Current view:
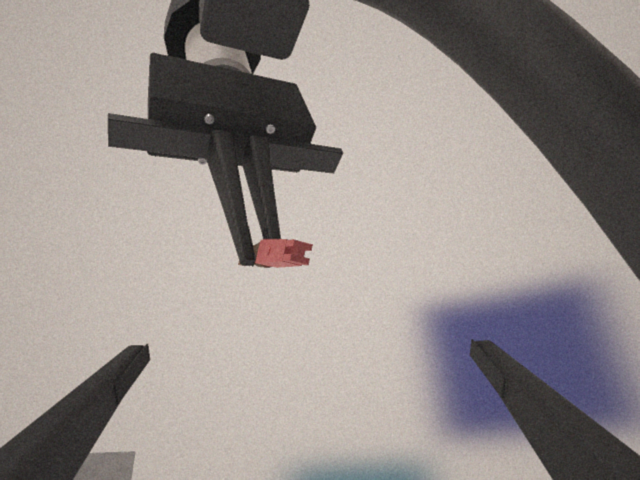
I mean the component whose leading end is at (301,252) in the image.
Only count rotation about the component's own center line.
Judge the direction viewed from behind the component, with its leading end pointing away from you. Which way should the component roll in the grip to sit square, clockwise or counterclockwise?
clockwise
